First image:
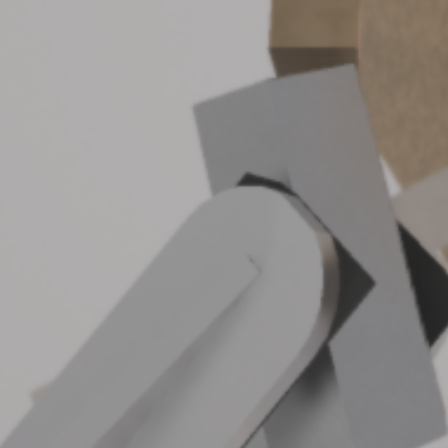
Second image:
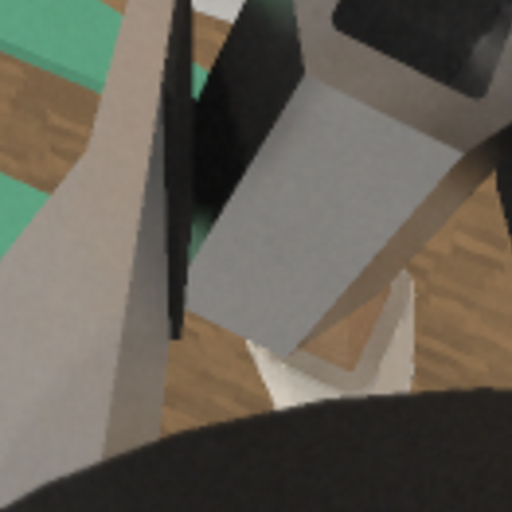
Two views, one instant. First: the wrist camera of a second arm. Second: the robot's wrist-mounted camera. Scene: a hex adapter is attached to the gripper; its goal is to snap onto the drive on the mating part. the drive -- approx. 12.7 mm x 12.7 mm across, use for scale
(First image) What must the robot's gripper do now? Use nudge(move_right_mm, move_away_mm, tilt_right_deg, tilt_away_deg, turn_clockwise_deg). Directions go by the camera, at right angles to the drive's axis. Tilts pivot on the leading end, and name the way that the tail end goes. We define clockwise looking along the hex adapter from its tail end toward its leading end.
nudge(5.1, 1.8, -16, -13, 3)

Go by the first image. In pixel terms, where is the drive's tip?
(315, 63)

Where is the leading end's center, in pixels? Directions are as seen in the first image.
(278, 86)

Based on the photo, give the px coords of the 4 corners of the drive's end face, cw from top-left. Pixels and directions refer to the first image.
(267, 47), (358, 47), (360, 78), (276, 78)

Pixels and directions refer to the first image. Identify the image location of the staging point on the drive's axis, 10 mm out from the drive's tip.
(313, 129)

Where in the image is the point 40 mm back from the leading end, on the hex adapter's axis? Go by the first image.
(348, 377)

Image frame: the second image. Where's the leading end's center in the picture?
(268, 236)

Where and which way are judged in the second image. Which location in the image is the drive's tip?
(311, 215)

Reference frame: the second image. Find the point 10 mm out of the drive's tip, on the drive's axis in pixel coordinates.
(305, 188)

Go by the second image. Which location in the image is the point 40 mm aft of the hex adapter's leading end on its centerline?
(395, 53)

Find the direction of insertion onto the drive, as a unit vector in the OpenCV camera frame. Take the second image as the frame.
[0.08, 0.41, 0.91]

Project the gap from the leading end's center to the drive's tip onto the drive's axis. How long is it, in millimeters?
4.4 mm

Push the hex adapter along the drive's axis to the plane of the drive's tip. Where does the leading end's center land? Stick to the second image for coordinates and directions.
(271, 247)

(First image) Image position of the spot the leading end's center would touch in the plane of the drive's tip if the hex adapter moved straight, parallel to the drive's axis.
(280, 57)
